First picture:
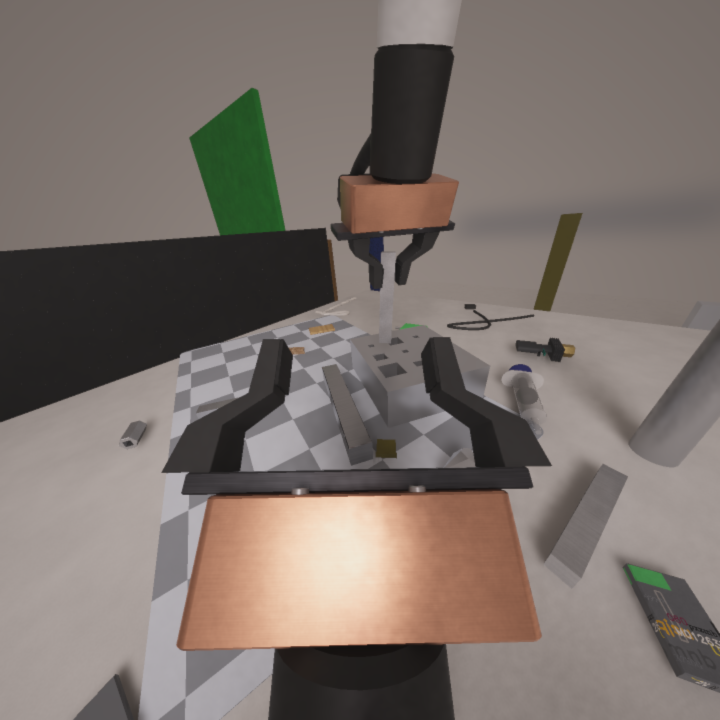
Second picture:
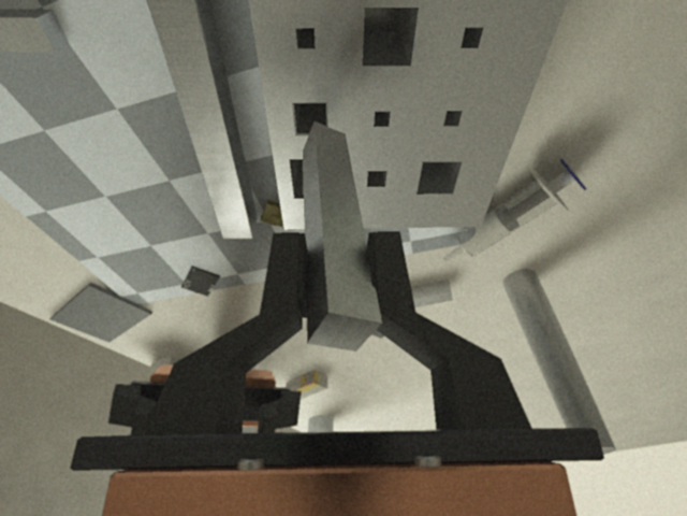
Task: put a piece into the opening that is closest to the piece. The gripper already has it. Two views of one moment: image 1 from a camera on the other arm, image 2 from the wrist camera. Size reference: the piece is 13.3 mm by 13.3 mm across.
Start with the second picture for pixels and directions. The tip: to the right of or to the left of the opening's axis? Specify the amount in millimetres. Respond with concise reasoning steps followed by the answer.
Tip at (323, 142), opening at (310, 119)
Gap along the axis ≈ 18.8 mm
Pushed straight in, it lands at (324, 120)
Its miss has a component of 13.4 px to the right
Scale that way ≈ 2.29 px/mm
Offset = 13.4 / 2.29 = 5.9 mm
Answer: Right, 5.9 mm
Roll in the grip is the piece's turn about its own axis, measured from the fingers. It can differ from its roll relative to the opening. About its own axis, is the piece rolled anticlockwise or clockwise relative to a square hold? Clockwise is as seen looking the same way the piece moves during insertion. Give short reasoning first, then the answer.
Across its tip, its midline runs from (308, 136) to (338, 148)
Square in the fingers, that would run from (307, 143) to (339, 141)
So it's rolled about 25° clockwise
Answer: Clockwise
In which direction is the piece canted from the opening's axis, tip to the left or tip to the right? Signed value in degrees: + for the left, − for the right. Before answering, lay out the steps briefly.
Tip at (323, 142)
50 mm back along its center line: (332, 222)
If it were straight, that would be at (321, 225)
The difference has a component of 10.6 px to the right
At about 3.22 px/mm, that's 10.6 / 3.22 = 3.3 mm
Its back end leans asin(3.3 / 50) = 4° that way, so its tip points to the left
Answer: +4
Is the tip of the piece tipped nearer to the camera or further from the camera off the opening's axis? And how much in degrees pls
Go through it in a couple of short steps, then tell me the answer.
If it were straight, the piece would be seen about 29° from end-on
It's seen about 28° from end-on
Its back end leans 29 - 28 = 1° nearer to the camera, so its tip points further from the camera
Answer: Further, 1 degree
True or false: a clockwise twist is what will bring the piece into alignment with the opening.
False
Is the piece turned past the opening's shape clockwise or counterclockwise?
clockwise
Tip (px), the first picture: (385, 340)
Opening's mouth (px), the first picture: (380, 356)
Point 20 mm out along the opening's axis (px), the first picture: (380, 340)
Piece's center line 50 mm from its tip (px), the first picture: (386, 295)
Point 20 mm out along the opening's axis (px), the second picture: (308, 143)
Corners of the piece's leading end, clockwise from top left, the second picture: (314, 121), (345, 133), (332, 161), (302, 150)
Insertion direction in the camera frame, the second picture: [-0.02, -0.75, 0.67]
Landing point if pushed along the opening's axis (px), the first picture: (385, 355)
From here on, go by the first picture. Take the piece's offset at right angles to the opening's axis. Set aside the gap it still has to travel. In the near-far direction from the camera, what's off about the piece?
It's too far from the camera.
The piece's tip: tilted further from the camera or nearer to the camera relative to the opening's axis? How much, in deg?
Nearer, 3 degrees
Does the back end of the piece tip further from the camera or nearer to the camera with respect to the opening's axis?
Further
